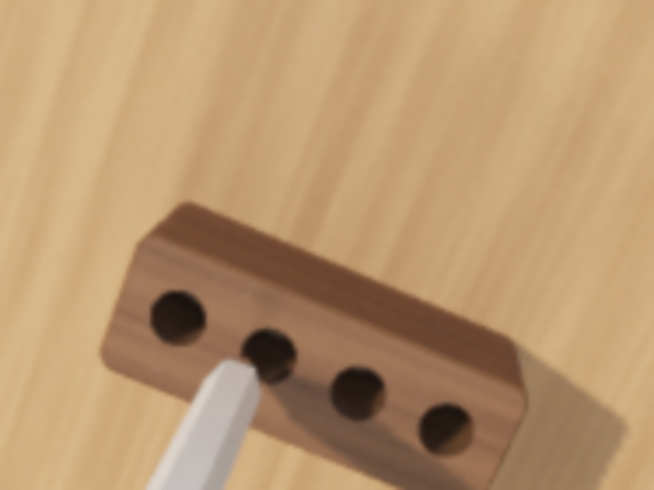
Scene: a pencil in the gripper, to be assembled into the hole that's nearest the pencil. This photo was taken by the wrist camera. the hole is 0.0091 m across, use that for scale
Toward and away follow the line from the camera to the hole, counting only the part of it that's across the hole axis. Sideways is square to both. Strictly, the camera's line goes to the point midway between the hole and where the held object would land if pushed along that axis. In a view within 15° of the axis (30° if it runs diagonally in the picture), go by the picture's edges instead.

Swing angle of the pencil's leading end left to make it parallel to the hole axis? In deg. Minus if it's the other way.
0
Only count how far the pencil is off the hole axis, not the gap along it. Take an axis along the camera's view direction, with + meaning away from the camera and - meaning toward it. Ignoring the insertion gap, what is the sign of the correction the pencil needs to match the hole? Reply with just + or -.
-
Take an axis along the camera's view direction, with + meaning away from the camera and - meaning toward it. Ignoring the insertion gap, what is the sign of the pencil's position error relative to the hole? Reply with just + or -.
+
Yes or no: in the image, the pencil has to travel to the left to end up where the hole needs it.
No
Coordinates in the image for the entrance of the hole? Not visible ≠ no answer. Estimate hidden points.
(268, 356)
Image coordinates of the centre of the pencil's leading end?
(246, 359)
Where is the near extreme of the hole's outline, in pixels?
(280, 330)
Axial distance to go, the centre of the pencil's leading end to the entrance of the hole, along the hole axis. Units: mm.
Can't tell exactly from nearly end-on: probably 0 to 18 mm. A side view would settle it.
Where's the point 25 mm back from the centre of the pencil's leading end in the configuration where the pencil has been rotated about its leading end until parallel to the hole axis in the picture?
(226, 402)
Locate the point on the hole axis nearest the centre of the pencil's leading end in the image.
(268, 356)
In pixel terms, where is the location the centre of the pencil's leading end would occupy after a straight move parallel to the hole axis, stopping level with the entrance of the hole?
(246, 359)
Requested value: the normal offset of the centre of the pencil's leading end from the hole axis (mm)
4
